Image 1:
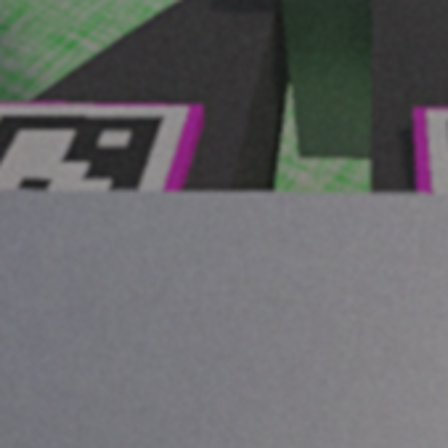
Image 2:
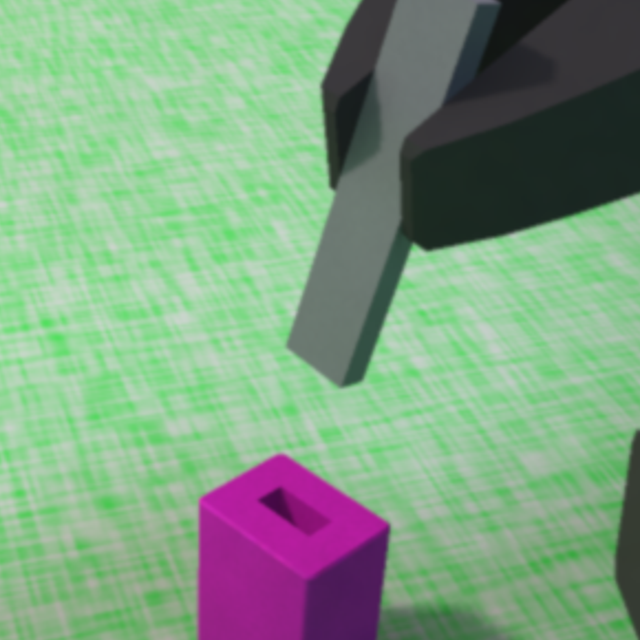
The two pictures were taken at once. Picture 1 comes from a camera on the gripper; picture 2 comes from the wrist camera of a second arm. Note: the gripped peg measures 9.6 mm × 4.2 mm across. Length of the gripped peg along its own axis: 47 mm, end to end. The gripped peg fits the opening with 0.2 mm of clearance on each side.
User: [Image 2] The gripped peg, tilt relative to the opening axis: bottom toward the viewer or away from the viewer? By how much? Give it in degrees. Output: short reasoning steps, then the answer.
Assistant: If it were straight, the gripped peg would be seen about 56° from end-on
It's seen about 62° from end-on
Its back end leans 62 - 56 = 6° away from the viewer, so its bottom points toward the viewer
=> 6 degrees toward
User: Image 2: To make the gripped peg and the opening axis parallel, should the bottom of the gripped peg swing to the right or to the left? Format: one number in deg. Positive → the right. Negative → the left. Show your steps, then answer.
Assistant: Bottom at (323, 364)
30 mm back along its center line: (402, 136)
If it were straight, that would be at (341, 134)
The difference has a component of 61.0 px to the right
At about 9.17 px/mm, that's 61.0 / 9.17 = 6.7 mm
Its back end leans asin(6.7 / 30) = 13° that way, so its bottom points to the left
=> 13
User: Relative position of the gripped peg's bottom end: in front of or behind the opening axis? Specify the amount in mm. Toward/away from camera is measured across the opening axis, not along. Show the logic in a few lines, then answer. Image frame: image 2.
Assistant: Image 2: bottom at (323, 364), opening at (294, 510)
Image 1: bottom at (334, 145), opening at (342, 260)
Let g be the gap along the axis, d the offset away from image 2's camera, and s the offset to the right in image 2
s ≈ 2.4 mm
In image 2 it looks 18.0 mm out along the axis: 0.76 g + 0.65 d - 0.01 s = 18.0
In image 1 it looks 14.6 mm out along the axis: 0.56 g - 0.54 d - 0.63 s = 14.6
Solving: g = 26.1 mm, d = -2.8 mm
=> 2.8 mm in front
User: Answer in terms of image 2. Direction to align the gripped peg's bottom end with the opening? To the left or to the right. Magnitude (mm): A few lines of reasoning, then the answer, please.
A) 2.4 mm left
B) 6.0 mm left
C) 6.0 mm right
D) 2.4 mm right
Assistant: Bottom at (323, 364), opening at (294, 510)
Gap along the axis ≈ 26.1 mm
Pushed straight in, it lands at (311, 526)
Its miss has a component of 17.6 px to the right
Scale that way ≈ 7.44 px/mm
Offset = 17.6 / 7.44 = 2.4 mm
=> A
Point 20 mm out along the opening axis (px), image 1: (356, 178)
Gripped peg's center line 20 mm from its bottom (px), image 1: (331, 66)
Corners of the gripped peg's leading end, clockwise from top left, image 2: (285, 347), (307, 341), (362, 381), (340, 388)
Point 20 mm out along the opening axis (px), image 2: (302, 390)
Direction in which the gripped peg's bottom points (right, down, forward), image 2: [-0.28, 0.79, 0.54]
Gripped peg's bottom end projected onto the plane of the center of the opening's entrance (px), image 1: (318, 255)
